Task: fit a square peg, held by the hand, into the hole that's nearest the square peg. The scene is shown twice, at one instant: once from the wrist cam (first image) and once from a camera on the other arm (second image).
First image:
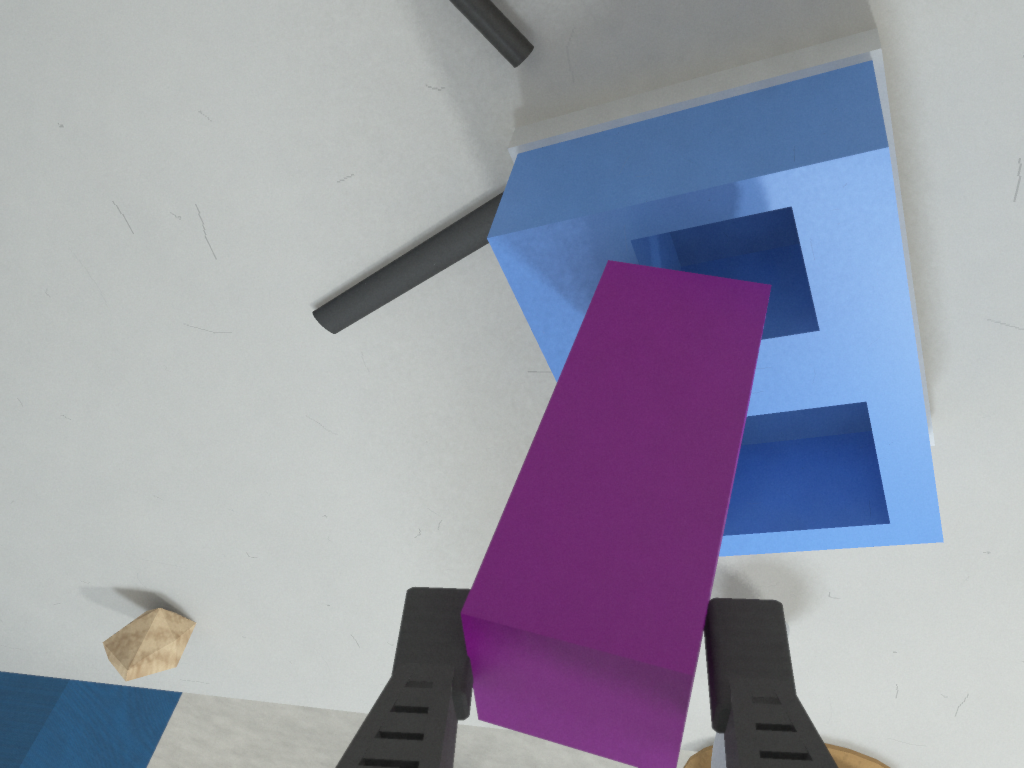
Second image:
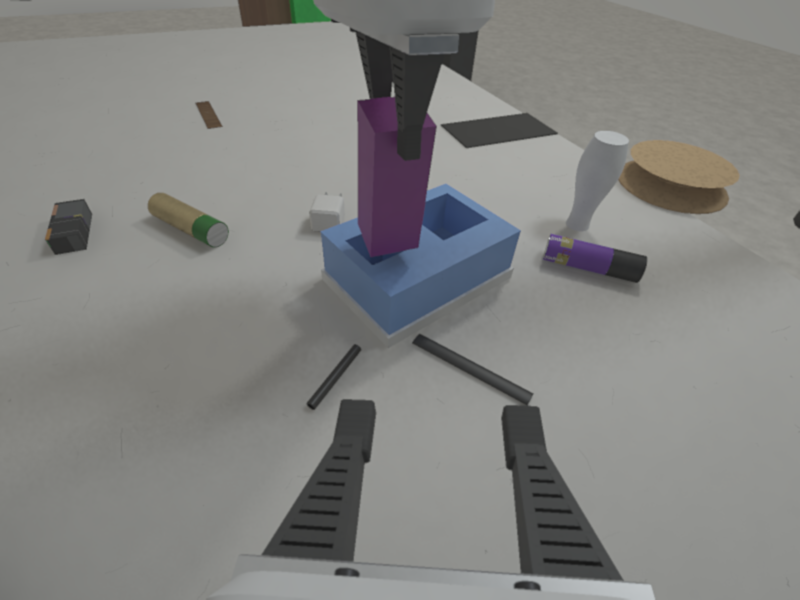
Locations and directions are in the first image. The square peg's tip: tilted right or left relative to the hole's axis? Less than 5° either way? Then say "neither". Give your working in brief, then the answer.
Tip at [681, 333]
50 mm back along its center line: [621, 536]
If it were straight, that would be at [661, 544]
The difference has a component of 39.9 px left
At about 6.47 px/mm, that's 39.9 / 6.47 = 6.2 mm
Its back end leans asin(6.2 / 50) = 7° that way, so its tip points right
So: right
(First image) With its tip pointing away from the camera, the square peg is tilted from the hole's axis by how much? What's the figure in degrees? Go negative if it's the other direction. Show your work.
If it were straight, the square peg would be seen about 41° from end-on
It's seen about 41° from end-on
Its back end leans 41 - 41 = 0°
So: 0
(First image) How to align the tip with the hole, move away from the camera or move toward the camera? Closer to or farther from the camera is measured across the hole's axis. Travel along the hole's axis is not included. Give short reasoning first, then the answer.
The first image: tip at [681, 333], hole at [726, 286]
The second image: tip at [387, 235], hole at [378, 244]
Let g be the gap along the axis, d the offset away from the first image's camera, and s the offset to the right in the first image
s ≈ -8.1 mm
In the first image it looks 9.4 mm out along the axis: 0.62 g + 0.79 d + 0.03 s = 9.4
In the second image it looks 5.6 mm across the axis (right is positive): 0.94 d - 0.34 s = 5.6
Solving: g = 11.7 mm, d = 3.0 mm
So: toward
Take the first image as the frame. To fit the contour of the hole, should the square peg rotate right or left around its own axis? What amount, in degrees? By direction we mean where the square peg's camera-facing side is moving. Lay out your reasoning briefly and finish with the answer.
Across its tip, its midline runs from [606, 321] to [759, 347]
Matched to the hole, that would run from [609, 340] to [758, 326]
So it's rolled about 19° right
So: left, 19°
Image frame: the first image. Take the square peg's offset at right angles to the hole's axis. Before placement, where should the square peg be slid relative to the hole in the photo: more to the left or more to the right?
It should be slid more to the right.
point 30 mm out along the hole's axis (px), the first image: [721, 392]
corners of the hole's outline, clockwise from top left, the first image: [630, 240], [791, 206], [819, 330], [671, 353]
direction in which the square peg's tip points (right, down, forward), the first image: [0.31, -0.67, 0.67]
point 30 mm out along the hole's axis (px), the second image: [378, 203]
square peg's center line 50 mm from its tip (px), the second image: [392, 164]
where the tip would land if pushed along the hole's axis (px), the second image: [387, 250]
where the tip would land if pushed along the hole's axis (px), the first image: [685, 296]
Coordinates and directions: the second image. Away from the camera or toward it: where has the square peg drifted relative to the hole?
Toward it
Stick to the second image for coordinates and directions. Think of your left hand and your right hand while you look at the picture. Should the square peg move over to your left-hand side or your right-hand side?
It should move over to the left-hand side.
